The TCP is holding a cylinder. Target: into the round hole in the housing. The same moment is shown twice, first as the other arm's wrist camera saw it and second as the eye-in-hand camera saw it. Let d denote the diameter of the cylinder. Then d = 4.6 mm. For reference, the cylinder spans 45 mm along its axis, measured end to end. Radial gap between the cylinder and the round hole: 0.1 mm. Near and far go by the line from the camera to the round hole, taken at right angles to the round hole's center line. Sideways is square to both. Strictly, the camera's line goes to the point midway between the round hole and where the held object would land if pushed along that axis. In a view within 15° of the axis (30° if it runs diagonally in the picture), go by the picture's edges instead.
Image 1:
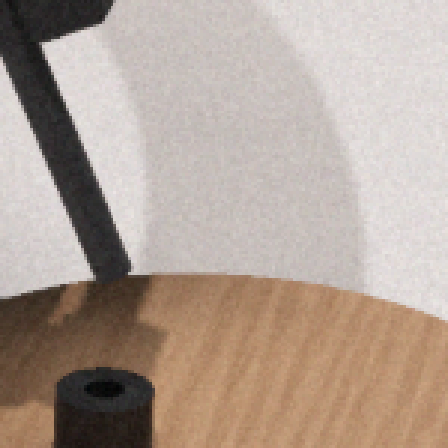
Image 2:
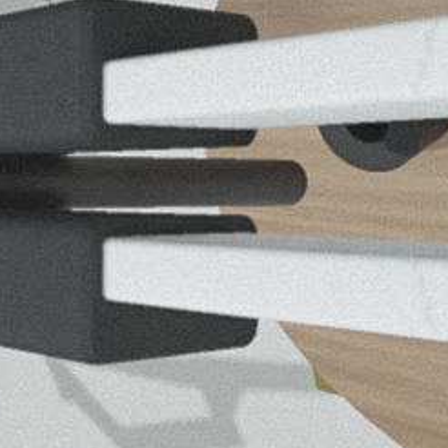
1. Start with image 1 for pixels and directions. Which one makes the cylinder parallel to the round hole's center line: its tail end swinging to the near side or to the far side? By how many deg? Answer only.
Near side, 4°
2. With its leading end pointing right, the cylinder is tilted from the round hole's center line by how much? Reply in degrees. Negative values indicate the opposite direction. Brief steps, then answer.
Leading end at [114, 274]
30 mm back along its center line: [14, 35]
If it were straight, that would be at [124, 21]
The difference has a component of 109.5 px left
At about 9.09 px/mm, that's 109.5 / 9.09 = 12.0 mm
Its tail end leans asin(12.0 / 30) = 24° that way, so its leading end points right
=> 24
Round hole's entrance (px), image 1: [104, 389]
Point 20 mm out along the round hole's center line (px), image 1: [111, 228]
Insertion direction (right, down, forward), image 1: [-0.06, 0.96, 0.28]
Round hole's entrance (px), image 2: [365, 122]
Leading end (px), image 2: [287, 182]
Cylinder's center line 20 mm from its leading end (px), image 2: [142, 182]
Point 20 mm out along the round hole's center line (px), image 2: [250, 200]
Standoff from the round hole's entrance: 14.4 mm
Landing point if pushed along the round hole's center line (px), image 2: [367, 127]
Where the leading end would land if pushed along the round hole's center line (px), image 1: [110, 389]
